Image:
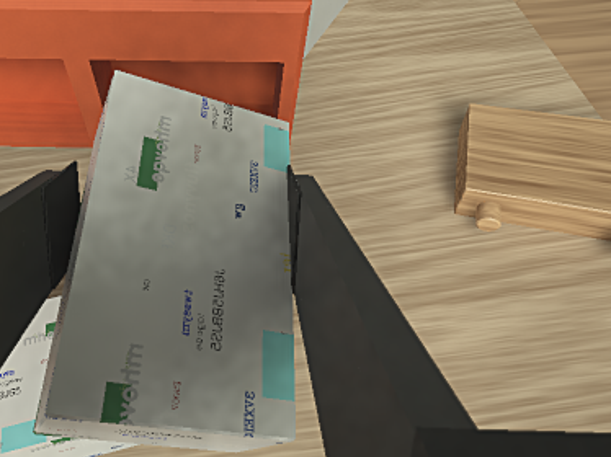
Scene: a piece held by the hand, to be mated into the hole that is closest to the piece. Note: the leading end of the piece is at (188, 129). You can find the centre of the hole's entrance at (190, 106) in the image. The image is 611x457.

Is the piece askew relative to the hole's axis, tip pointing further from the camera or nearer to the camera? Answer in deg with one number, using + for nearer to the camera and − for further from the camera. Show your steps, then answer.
If it were straight, the piece would be seen about 49° from end-on
It's seen about 51° from end-on
Its rear end leans 51 - 49 = 2° further from the camera, so its tip points nearer to the camera
Answer: 2
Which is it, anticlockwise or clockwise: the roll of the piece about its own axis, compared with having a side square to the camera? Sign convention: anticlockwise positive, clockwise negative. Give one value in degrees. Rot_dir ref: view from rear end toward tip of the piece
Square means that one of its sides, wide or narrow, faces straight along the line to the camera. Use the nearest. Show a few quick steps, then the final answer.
Across its tip, its midline runs from (106, 106) to (263, 150)
Square to the camera, that would run from (105, 120) to (270, 138)
So it's rolled about 15° clockwise
Answer: -15
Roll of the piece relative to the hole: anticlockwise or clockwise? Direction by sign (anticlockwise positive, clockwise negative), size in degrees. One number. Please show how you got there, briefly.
Across its tip, its midline runs from (106, 106) to (263, 150)
Matched to the hole, that would run from (106, 126) to (271, 131)
So it's rolled about 22° clockwise
Answer: -22
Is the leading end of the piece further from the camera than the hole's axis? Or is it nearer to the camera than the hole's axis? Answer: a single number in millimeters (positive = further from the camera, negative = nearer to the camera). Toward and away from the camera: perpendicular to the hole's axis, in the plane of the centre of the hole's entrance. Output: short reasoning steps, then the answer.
Tip at (188, 129), hole at (190, 106)
Gap along the axis ≈ 12.1 mm
Pushed straight in, it lands at (191, 96)
Its miss has a component of 10.8 px nearer to the camera
Scale that way ≈ 2.5 px/mm
Offset = 10.8 / 2.5 = 4.3 mm
Answer: -4.3
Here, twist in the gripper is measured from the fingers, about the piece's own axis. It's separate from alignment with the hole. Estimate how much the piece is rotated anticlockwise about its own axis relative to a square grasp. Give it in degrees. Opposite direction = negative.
-22
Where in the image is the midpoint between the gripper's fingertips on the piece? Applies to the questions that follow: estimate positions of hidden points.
(182, 207)
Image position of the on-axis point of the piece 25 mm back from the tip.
(180, 210)
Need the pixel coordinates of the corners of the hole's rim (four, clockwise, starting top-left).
(88, 59), (284, 62), (274, 146), (112, 143)
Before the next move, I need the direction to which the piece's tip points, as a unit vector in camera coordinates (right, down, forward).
[0.04, -0.87, 0.50]
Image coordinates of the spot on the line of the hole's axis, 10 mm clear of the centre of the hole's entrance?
(187, 133)
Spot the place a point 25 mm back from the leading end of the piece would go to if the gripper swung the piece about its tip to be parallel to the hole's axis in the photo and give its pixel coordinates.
(182, 208)
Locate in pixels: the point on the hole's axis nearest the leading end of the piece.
(187, 139)
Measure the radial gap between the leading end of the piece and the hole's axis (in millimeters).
4.3 mm
